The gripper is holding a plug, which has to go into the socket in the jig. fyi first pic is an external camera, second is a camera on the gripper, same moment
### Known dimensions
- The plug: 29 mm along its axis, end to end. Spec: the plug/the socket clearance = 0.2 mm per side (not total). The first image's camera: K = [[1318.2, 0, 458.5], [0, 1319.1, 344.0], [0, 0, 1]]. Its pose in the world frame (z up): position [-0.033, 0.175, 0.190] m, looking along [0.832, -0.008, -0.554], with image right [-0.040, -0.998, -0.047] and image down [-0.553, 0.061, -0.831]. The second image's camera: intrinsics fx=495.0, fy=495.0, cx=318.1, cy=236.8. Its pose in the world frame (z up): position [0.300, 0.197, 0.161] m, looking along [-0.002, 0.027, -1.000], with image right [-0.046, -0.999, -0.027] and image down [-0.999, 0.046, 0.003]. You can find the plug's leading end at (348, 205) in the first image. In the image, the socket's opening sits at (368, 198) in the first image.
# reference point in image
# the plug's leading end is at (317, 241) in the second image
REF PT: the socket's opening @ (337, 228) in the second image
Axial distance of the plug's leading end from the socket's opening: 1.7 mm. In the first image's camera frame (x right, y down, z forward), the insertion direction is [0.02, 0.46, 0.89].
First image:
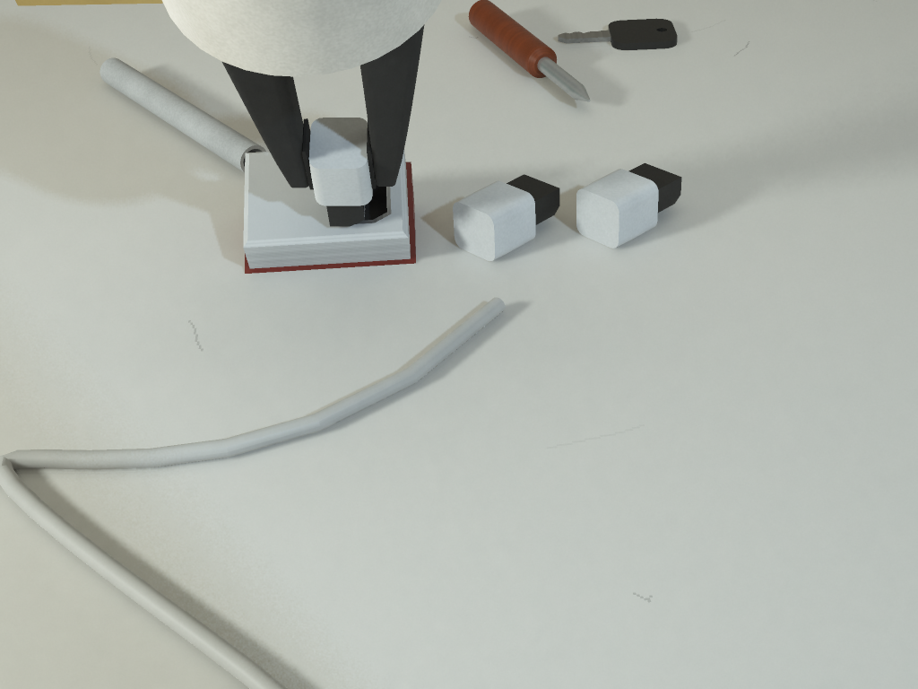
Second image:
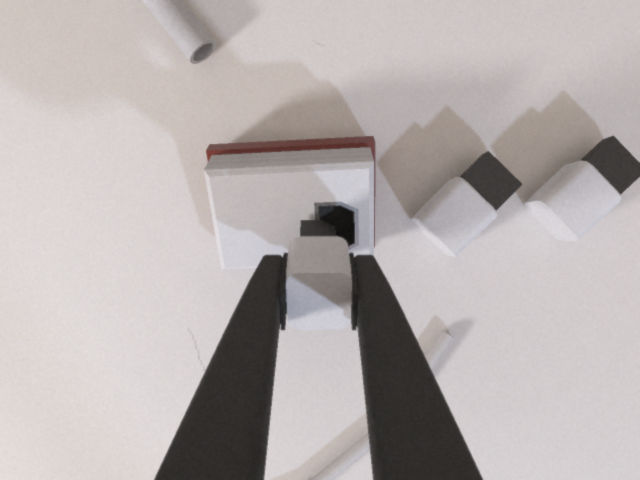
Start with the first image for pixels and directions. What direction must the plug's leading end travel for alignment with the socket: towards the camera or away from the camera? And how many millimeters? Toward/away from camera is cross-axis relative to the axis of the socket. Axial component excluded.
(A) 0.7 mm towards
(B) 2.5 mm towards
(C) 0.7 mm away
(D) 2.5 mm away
D

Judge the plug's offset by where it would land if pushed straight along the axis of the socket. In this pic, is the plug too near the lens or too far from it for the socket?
Too near
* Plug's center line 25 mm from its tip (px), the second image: (318, 291)

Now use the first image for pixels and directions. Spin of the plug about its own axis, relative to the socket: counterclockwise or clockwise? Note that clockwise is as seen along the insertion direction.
Clockwise
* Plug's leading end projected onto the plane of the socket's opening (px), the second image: (317, 238)
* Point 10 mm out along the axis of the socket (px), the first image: (365, 178)
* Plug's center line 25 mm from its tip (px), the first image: (340, 152)
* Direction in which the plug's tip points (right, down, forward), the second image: [-0.01, -0.48, 0.88]

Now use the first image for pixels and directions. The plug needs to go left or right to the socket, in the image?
Right

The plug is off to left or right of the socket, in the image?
Left
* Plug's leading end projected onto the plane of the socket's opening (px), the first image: (348, 208)
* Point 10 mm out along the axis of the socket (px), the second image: (338, 245)
